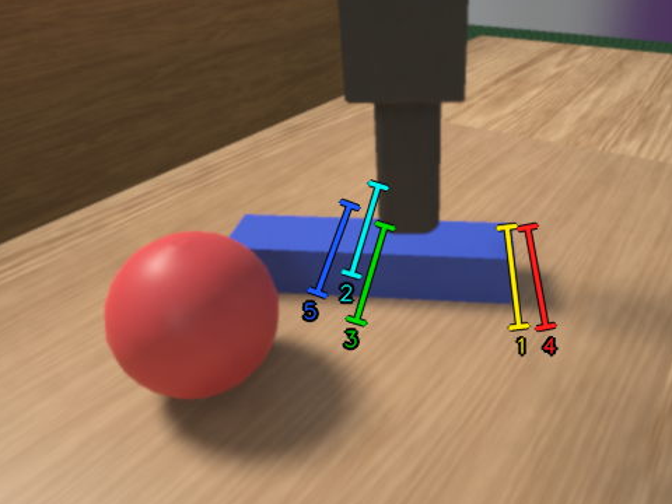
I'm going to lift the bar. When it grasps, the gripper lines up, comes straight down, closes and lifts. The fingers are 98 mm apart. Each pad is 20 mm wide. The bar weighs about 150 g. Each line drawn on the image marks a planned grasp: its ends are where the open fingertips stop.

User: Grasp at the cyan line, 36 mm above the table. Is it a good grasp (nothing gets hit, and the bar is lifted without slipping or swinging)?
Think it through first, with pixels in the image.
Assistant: Open fingertips: (351, 274) and (378, 185)
Way in: clear.
Between the pads: nothing. They close 8 mm short of it.
Answer: No.
